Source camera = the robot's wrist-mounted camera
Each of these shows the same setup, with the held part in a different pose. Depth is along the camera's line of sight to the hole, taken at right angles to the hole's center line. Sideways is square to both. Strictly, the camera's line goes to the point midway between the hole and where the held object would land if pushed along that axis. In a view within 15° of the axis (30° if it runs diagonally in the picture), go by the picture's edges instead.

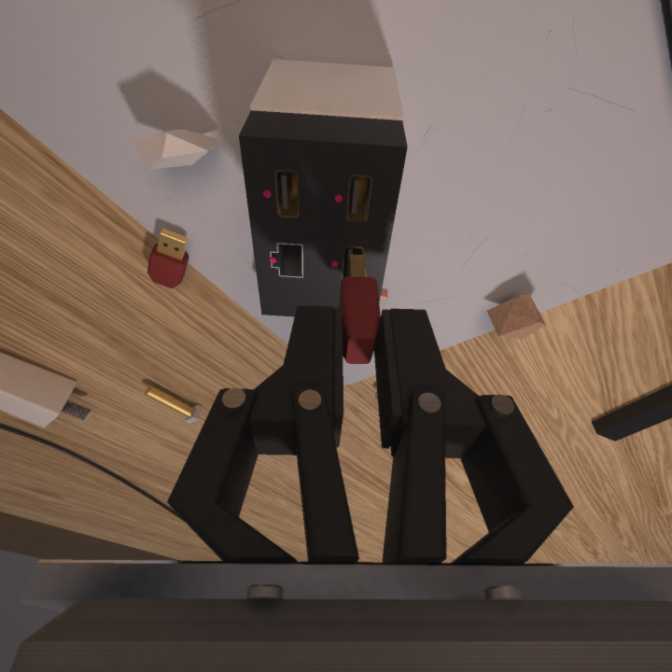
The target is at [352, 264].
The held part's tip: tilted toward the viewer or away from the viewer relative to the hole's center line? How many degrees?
Toward, 2 deg
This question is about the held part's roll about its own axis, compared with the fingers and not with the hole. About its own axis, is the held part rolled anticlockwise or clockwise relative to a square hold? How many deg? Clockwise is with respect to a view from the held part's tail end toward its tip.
0 deg
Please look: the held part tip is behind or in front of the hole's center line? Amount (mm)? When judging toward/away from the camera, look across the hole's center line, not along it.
Behind, 1.1 mm
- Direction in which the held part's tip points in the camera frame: [0.00, -0.77, 0.63]

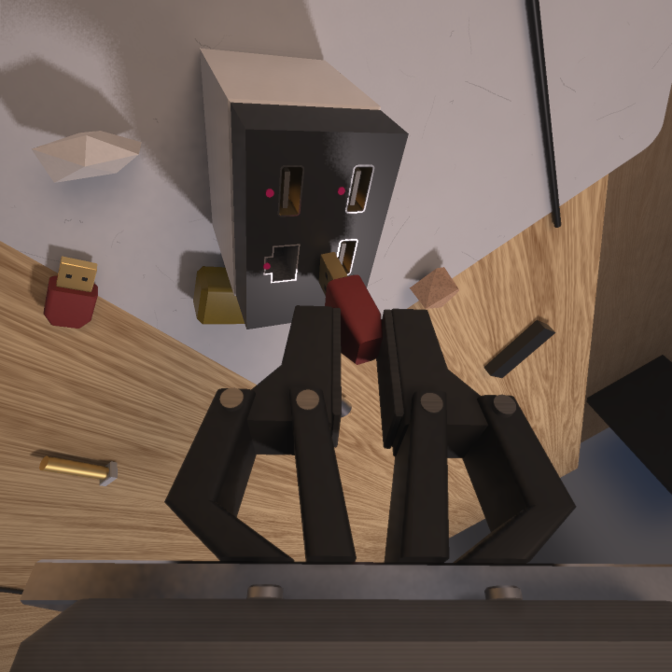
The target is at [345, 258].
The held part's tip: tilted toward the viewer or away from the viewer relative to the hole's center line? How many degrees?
Toward, 7 deg
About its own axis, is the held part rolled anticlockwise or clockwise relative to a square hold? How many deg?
Clockwise, 2 deg
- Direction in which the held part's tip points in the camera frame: [-0.36, -0.78, 0.51]

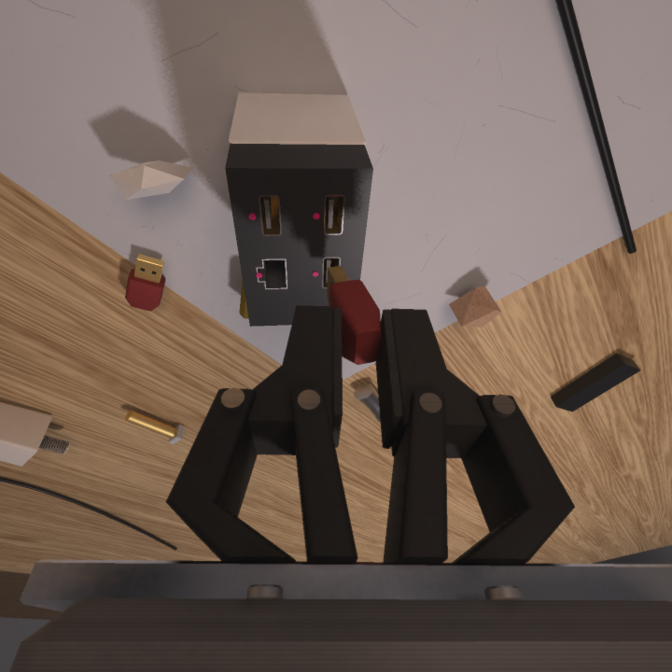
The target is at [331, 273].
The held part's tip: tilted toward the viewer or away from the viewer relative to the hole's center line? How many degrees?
Away, 5 deg
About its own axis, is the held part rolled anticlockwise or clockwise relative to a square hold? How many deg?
Anticlockwise, 2 deg
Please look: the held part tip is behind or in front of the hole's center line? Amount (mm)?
In front, 5.2 mm
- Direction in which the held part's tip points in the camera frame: [-0.28, -0.62, 0.73]

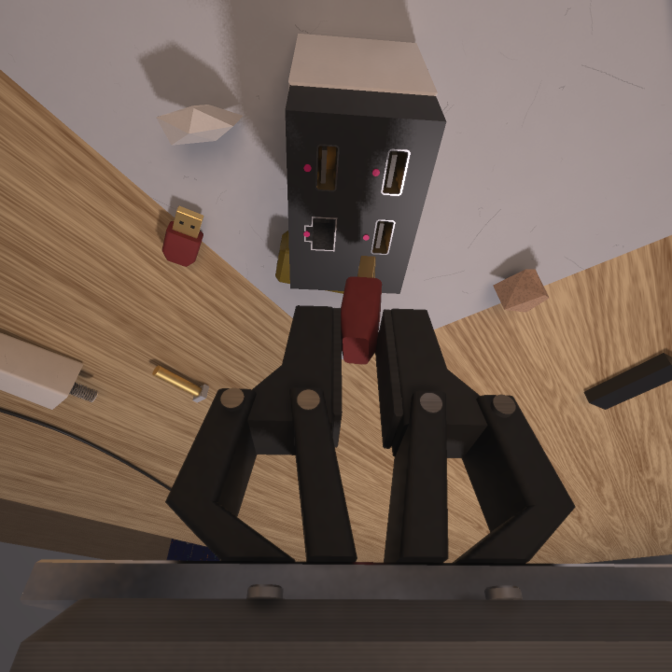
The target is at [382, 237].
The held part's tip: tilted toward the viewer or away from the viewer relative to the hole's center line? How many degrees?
Away, 2 deg
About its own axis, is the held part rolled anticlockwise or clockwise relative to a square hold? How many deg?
Anticlockwise, 6 deg
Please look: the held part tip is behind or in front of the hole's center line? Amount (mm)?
Behind, 2.6 mm
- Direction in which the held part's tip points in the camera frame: [0.15, -0.76, 0.64]

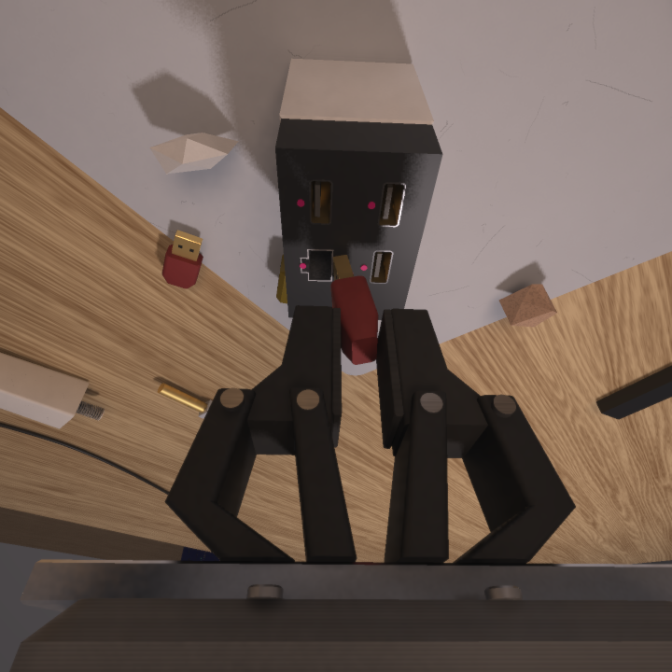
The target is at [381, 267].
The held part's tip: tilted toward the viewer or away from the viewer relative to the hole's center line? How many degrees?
Toward, 1 deg
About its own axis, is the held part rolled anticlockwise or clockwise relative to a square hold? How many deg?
Anticlockwise, 6 deg
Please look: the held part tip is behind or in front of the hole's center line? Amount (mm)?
In front, 2.0 mm
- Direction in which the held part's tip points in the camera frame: [-0.19, -0.76, 0.62]

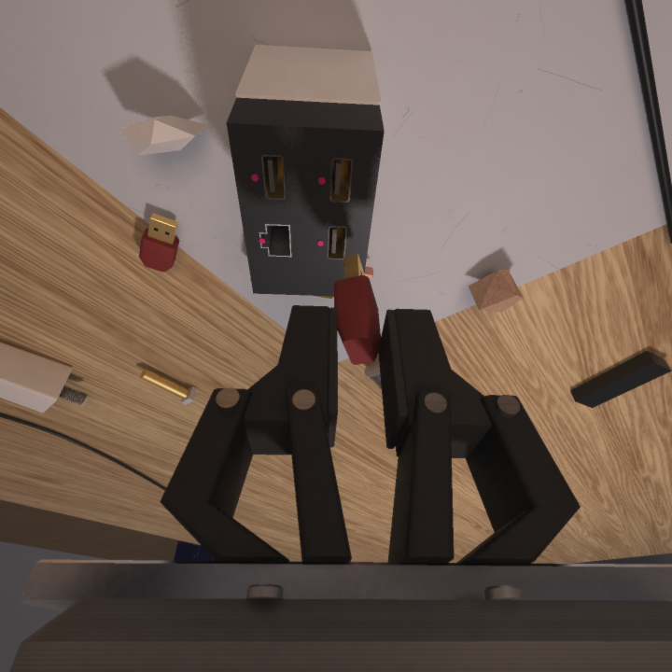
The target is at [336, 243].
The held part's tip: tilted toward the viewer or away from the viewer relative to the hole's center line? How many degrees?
0 deg
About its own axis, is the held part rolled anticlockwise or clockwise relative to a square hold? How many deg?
Anticlockwise, 19 deg
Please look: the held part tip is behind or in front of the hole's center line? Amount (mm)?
Behind, 0.3 mm
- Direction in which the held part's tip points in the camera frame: [0.00, -0.77, 0.63]

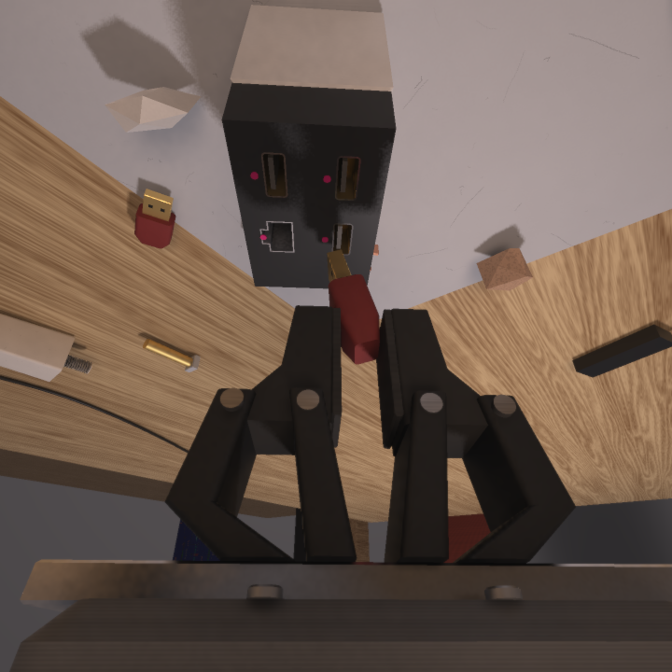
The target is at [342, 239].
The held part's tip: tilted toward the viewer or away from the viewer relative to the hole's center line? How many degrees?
Away, 1 deg
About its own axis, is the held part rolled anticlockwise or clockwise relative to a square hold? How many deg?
Anticlockwise, 5 deg
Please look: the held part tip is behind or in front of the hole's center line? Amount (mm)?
Behind, 1.1 mm
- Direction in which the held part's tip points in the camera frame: [-0.26, -0.81, 0.52]

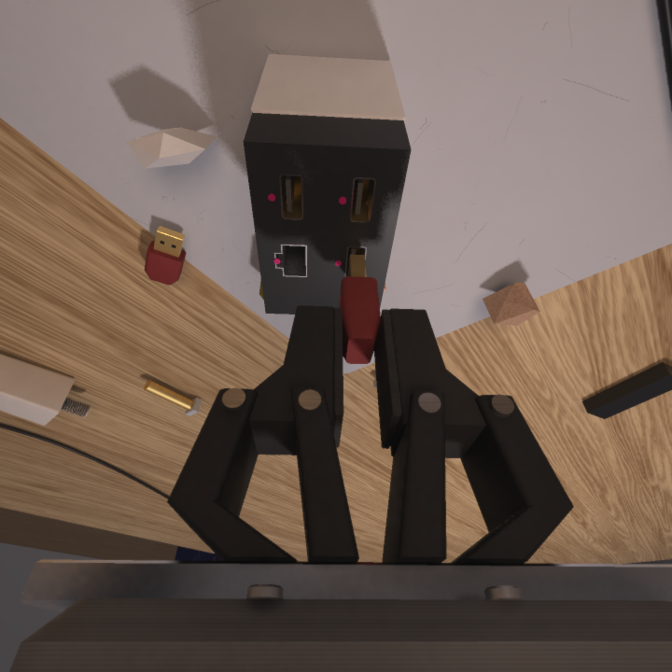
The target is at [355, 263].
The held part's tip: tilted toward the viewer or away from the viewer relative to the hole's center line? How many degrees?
0 deg
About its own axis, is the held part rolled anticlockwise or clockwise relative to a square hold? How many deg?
0 deg
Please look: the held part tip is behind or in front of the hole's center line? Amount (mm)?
0.0 mm
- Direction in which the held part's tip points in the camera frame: [0.00, -0.77, 0.63]
